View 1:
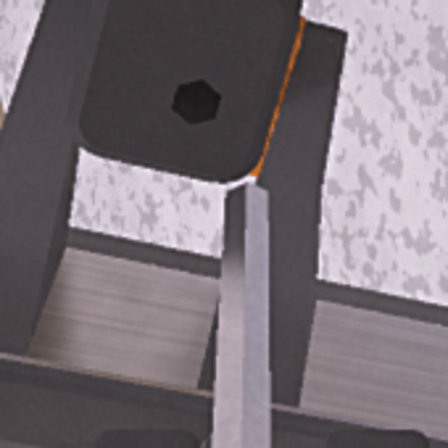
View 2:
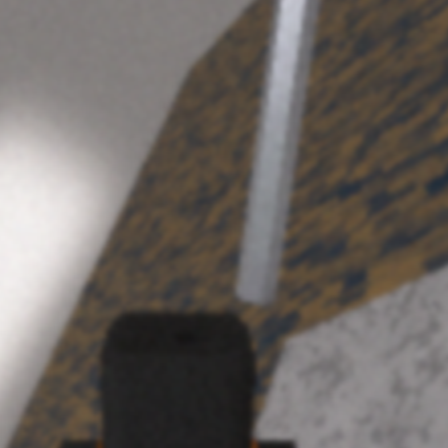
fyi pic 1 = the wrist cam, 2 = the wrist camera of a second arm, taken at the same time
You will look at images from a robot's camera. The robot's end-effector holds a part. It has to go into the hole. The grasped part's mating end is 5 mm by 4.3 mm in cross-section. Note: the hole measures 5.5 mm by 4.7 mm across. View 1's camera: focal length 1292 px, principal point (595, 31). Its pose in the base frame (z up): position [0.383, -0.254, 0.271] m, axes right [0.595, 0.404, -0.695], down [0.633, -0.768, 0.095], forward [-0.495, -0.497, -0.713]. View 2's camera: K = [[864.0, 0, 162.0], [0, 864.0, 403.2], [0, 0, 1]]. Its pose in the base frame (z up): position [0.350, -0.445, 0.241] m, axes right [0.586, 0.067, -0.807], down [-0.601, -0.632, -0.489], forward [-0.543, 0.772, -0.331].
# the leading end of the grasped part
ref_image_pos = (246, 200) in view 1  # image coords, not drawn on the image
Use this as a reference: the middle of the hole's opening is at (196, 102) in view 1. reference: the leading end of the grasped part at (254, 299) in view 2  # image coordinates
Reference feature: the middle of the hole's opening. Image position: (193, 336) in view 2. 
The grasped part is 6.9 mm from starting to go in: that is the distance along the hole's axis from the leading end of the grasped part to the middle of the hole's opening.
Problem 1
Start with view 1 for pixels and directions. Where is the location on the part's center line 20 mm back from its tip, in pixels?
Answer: (243, 312)
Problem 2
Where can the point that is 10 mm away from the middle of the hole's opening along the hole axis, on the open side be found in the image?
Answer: (184, 136)
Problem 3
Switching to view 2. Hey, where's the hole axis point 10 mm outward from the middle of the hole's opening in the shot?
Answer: (194, 264)
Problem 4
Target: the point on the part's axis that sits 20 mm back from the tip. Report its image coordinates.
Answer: (277, 138)
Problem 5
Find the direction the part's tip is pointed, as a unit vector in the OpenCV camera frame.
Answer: [-0.09, 0.90, 0.44]
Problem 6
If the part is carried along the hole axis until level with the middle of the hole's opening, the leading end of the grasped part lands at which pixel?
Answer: (253, 350)
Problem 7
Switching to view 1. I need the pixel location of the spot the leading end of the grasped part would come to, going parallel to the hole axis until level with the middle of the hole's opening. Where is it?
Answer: (251, 175)
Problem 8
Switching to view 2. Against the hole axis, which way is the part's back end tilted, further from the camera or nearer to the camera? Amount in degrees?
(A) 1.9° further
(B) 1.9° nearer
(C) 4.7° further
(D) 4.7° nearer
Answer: D
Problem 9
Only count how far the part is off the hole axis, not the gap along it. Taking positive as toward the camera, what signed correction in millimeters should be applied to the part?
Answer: -6 mm
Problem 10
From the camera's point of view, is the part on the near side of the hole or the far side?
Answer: The near side.
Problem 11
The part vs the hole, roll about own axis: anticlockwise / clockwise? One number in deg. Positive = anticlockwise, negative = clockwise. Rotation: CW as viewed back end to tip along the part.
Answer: 12.9
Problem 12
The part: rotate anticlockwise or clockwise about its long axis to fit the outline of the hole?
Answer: clockwise
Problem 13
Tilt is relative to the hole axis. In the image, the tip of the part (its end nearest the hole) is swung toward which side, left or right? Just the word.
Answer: left
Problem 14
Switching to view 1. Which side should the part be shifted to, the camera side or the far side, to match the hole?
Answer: The camera side, 7 mm.
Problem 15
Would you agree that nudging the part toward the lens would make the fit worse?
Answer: No
